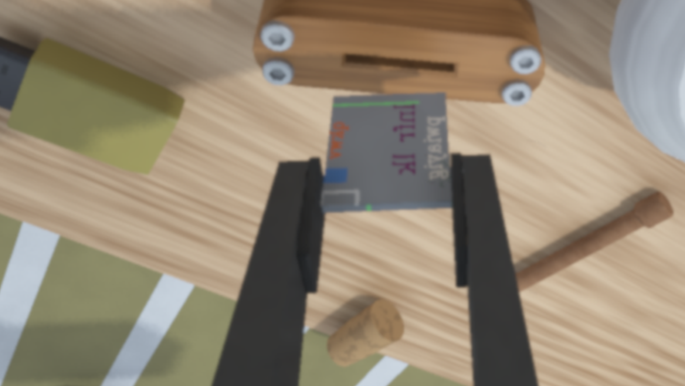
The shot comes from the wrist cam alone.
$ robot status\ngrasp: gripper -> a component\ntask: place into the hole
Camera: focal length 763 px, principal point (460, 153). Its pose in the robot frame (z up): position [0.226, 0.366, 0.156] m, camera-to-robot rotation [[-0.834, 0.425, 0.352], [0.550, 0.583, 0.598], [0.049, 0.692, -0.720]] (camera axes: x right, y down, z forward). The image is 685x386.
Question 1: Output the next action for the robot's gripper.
Twist the component 8.8° clockwise, as seen from its tail end. Move the component 2.2 mm to the right and 2.1 mm toward the viewer. Then slide it straight in.
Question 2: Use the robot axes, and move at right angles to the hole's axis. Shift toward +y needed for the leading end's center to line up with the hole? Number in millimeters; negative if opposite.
-0.3
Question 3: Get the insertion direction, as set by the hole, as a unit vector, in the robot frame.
[0.00, 0.00, -1.00]
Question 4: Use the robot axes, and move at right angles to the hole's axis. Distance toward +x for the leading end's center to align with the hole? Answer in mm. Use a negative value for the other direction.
-3.0
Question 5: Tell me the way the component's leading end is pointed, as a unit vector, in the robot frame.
[0.00, 0.00, -1.00]
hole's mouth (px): (400, 65)
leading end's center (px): (389, 97)
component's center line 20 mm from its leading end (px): (388, 162)
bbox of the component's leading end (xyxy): [333, 91, 445, 102]
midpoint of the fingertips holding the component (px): (387, 174)
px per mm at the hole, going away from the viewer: 3.6
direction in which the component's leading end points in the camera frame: [-0.05, -0.69, 0.72]
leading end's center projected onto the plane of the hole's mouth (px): (390, 72)
